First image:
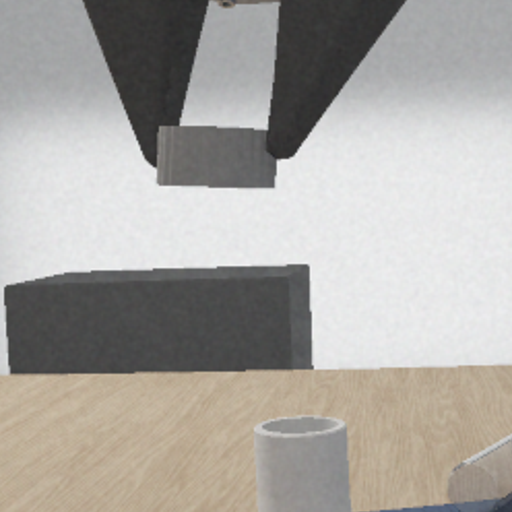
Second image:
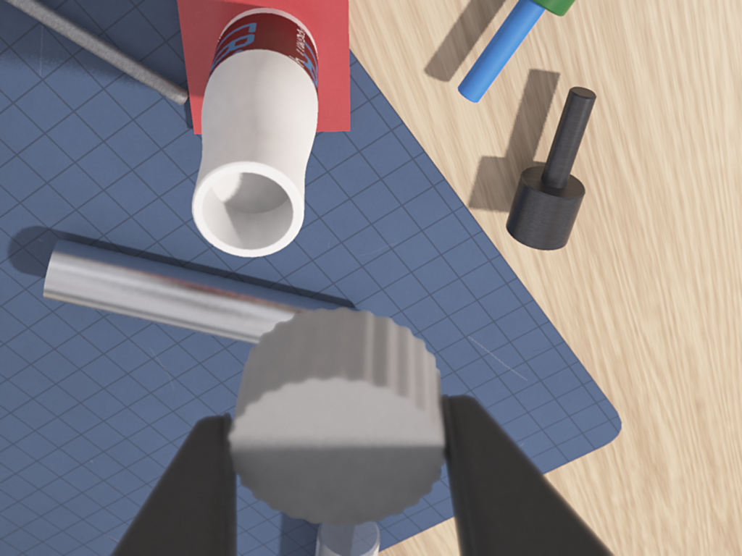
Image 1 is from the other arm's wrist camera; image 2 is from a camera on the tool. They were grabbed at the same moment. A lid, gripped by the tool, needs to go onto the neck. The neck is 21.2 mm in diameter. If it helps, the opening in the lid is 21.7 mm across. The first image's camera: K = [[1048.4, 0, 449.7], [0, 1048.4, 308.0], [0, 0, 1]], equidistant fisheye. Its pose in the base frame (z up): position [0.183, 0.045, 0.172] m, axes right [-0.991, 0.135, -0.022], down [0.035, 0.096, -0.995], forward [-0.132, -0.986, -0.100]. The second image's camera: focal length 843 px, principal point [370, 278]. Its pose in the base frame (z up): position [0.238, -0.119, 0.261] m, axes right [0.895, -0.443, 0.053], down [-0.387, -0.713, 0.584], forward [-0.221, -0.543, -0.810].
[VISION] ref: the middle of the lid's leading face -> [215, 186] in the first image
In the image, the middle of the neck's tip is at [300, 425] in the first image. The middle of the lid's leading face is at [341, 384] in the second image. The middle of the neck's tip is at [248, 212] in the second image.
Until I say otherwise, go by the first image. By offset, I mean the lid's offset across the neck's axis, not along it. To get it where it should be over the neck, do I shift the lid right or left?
right
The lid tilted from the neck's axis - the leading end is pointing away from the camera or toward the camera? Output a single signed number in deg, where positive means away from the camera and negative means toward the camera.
2
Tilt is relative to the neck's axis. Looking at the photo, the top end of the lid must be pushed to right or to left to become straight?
left
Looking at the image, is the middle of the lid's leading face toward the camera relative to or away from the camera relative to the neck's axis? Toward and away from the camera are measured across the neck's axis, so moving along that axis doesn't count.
away
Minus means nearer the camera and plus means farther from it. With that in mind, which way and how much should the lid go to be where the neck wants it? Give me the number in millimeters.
-3.9 mm
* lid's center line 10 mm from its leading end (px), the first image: [217, 142]
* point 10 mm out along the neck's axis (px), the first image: [298, 381]
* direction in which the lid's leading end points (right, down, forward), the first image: [-0.05, 0.99, 0.12]
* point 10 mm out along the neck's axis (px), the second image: [244, 241]
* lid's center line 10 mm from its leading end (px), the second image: [337, 439]
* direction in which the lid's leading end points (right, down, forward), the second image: [0.02, -0.59, 0.81]
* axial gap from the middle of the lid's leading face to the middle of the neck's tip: 53.9 mm
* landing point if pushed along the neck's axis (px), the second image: [334, 187]
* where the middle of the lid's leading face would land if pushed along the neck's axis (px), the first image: [226, 425]
